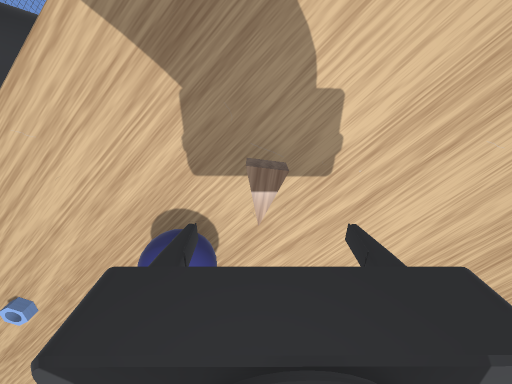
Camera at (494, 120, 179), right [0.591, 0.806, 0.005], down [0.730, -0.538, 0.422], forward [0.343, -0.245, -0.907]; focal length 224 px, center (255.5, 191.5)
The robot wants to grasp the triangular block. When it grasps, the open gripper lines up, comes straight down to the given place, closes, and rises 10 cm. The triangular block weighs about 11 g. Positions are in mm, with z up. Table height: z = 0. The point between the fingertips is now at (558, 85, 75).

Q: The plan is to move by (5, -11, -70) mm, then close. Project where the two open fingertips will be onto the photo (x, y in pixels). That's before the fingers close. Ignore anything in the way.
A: (210, 193) and (307, 194)

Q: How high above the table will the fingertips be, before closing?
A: 5 mm

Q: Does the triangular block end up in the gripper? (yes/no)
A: yes

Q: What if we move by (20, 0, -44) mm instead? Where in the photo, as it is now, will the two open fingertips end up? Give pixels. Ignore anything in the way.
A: (228, 215) and (336, 215)

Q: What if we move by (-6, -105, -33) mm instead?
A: (103, 267) and (208, 267)

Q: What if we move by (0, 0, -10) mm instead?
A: (201, 221) and (340, 222)

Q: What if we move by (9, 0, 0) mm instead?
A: (207, 241) and (353, 241)

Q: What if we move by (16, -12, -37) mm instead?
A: (211, 225) and (323, 225)

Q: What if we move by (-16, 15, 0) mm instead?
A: (197, 196) and (357, 196)

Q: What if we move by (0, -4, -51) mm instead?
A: (208, 195) and (316, 196)
